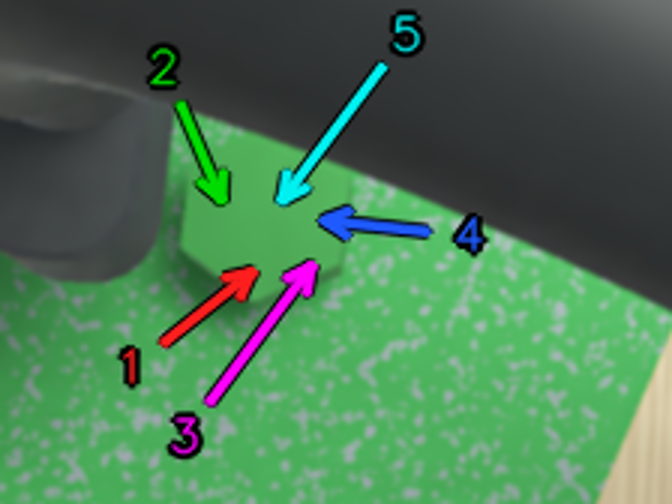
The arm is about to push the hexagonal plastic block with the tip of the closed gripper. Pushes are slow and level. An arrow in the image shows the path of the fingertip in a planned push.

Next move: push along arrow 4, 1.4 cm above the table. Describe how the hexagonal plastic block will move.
It slides along with almost no turn.
